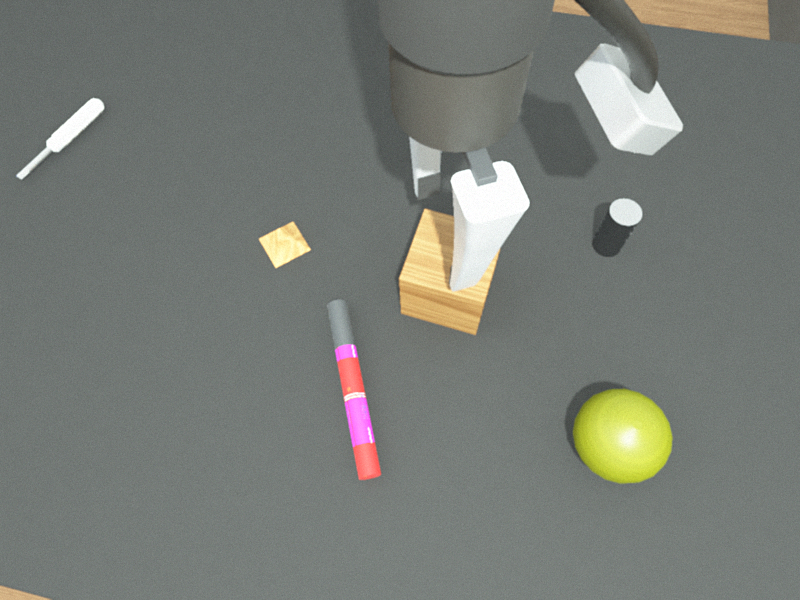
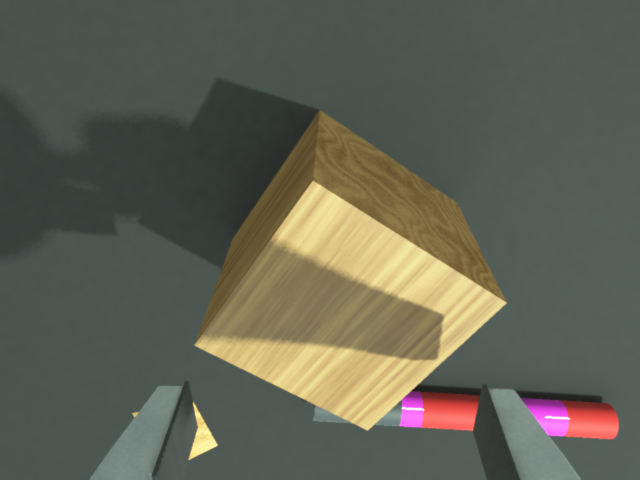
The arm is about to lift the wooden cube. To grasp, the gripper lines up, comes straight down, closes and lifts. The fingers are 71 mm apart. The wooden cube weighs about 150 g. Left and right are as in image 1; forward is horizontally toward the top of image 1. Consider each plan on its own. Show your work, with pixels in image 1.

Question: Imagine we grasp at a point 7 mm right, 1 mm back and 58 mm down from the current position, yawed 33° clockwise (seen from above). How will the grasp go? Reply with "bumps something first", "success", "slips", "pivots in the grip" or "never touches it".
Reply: Open fingertips: (438, 315) and (460, 238)
Their height above the table: 28 mm
Way in: clear.
The fingers overlap it by 35 mm from their tips.
Width at the pads: 63 mm
Once gripped, the pads press on it head-on.
Weight: about 150 g
Center of mass: (450, 273), 2 mm horizontally from the middle of where it's gripped
The pads can hold that.
Answer: success

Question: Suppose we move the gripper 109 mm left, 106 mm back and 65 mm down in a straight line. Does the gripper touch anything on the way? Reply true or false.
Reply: Path of the gripper's tip: (443, 237) to (296, 409)
Height above the table: 86 mm to 21 mm
Nothing is in the way.
Answer: false

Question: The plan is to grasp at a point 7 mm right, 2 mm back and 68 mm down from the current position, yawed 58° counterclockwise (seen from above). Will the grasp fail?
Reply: Open fingertips: (406, 273) and (491, 293)
Their height above the table: 18 mm
Way in: clear.
The fingers overlap it by 46 mm from their tips.
Width at the pads: 63 mm
Once gripped, the pads press on it head-on.
Weight: about 150 g
Center of mass: (450, 273), 2 mm horizontally from the middle of where it's gripped
The pads can hold that.
Answer: No.

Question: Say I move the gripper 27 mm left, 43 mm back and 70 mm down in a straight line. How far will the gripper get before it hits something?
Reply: Path of the gripper's tip: (443, 237) to (407, 330)
Height above the table: 86 mm to 16 mm
After 28 mm, a finger hits the wooden cube at (417, 230).
Answer: About 28 mm

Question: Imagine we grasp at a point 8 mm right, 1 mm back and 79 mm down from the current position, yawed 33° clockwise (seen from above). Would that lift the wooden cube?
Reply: Open fingertips: (437, 326) and (459, 251)
Their height above the table: 7 mm
Way in: clear.
The fingers overlap it by 56 mm from their tips.
Width at the pads: 63 mm
Once gripped, the pads press on it head-on.
Weight: about 150 g
Center of mass: (450, 273), 1 mm horizontally from the middle of where it's gripped
The pads can hold that.
Answer: Yes
